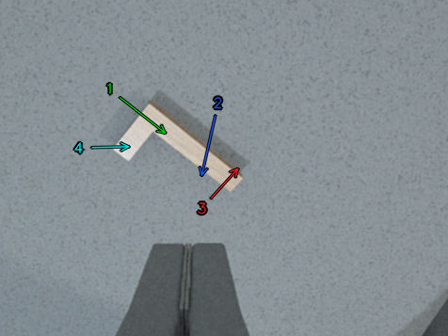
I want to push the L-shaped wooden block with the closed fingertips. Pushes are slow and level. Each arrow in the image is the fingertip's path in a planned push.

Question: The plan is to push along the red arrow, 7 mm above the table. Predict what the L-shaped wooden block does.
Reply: It slides, and turns counterclockwise by about 20° (seen from above).
